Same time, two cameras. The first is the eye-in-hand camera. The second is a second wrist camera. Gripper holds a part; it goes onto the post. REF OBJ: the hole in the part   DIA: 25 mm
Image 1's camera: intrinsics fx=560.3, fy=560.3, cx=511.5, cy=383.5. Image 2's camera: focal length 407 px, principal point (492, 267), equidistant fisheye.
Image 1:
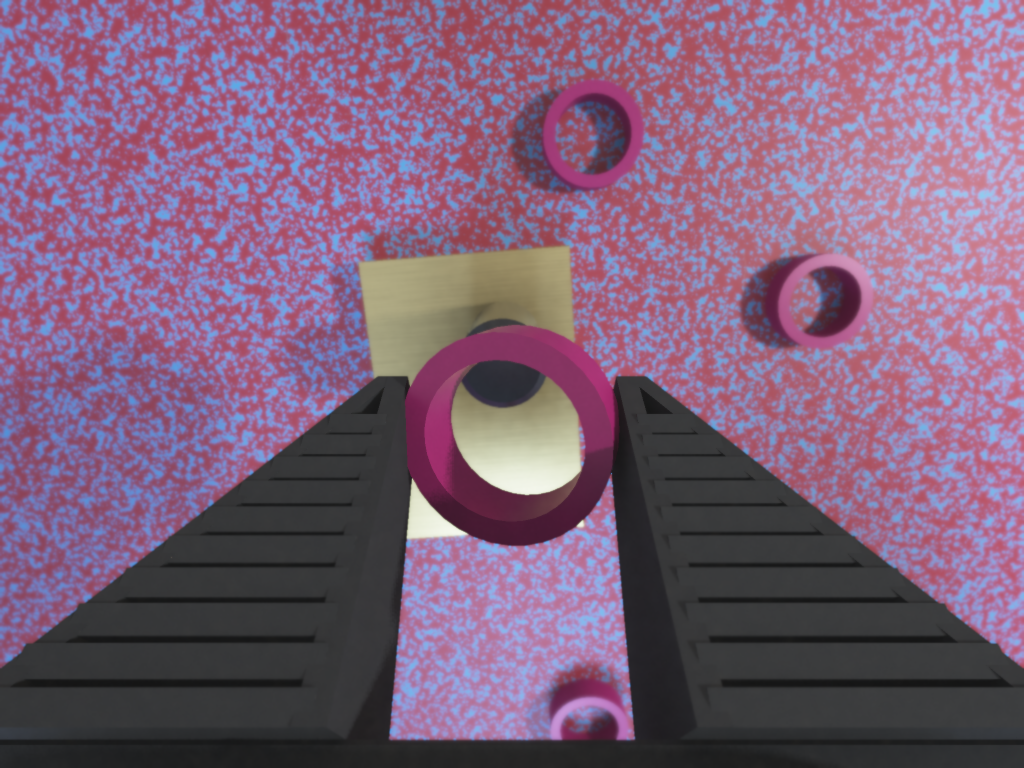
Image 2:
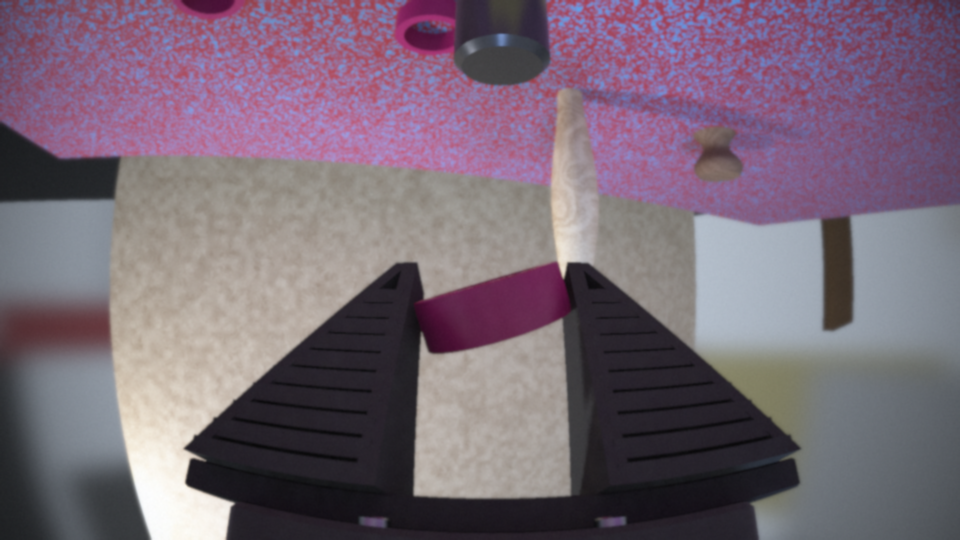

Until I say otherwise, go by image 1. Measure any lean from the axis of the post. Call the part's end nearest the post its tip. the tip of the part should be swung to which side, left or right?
left
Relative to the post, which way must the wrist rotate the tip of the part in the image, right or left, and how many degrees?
Left, 16 degrees
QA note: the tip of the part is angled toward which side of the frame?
Right
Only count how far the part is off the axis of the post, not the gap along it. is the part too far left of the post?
no
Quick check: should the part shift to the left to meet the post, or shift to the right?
It should shift to the left.
